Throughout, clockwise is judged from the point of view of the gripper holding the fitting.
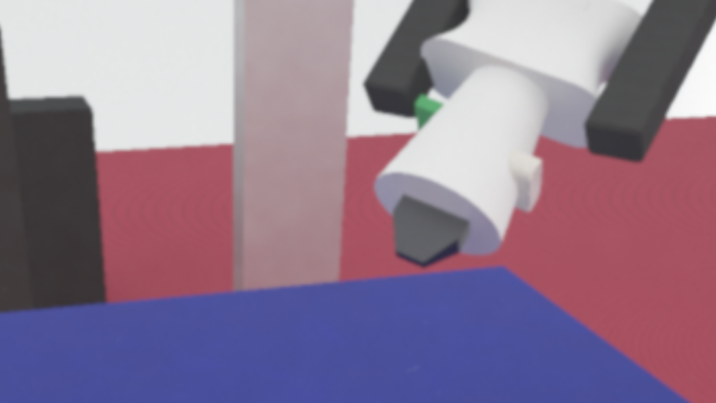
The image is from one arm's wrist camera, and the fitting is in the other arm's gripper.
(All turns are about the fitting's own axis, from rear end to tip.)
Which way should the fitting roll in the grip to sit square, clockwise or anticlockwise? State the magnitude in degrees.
12° clockwise
